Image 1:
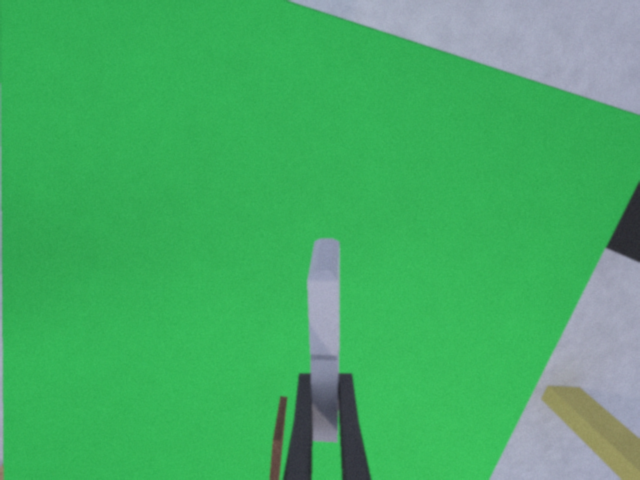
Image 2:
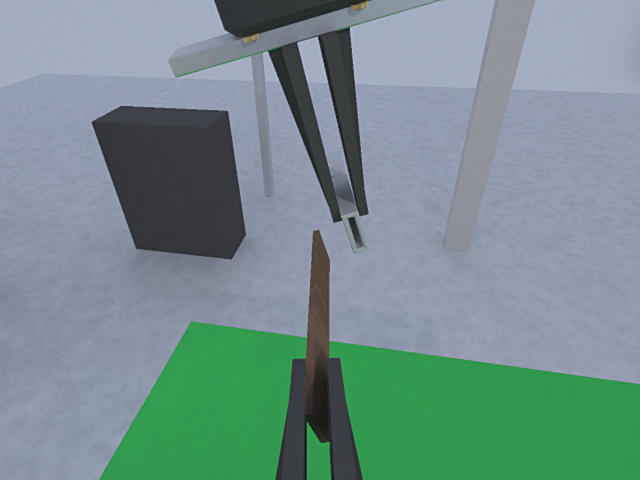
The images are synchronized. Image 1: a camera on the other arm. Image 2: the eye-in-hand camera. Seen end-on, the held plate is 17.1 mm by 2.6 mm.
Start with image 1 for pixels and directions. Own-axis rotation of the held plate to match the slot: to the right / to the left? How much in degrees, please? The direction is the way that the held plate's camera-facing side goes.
1° left
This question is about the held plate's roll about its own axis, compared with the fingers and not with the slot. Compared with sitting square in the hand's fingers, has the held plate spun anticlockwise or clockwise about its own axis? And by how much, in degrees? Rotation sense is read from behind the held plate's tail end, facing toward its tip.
15° anticlockwise
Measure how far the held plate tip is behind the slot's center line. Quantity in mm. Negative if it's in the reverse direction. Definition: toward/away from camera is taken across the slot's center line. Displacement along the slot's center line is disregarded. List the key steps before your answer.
Image 1: tip at (280, 416), slot at (327, 412)
Image 2: tip at (321, 245), slot at (355, 234)
Let g be the gap along the axis, d the offset away from image 1's camera, and s the offset to the right in image 1
s ≈ -15.0 mm
In image 1 it looks 1.2 mm out along the axis: 0.66 g - 0.75 d - 0.06 s = 1.2
In image 2 it looks 0.7 mm out along the axis: 0.64 g + 0.76 d + 0.09 s = 0.7
Solving: g = 1.8 mm, d = 1.2 mm
Final answer: 1.2
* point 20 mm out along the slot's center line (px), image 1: (327, 454)
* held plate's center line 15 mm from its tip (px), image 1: (277, 448)
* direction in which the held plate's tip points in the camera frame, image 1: [0.10, -0.91, -0.40]
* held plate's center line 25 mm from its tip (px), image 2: (320, 289)
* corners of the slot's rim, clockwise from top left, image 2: (347, 219), (354, 217), (364, 247), (357, 249)
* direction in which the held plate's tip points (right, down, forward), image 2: [0.03, -0.63, 0.77]
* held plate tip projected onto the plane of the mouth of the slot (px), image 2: (321, 242)
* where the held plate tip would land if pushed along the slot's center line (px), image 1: (280, 412)
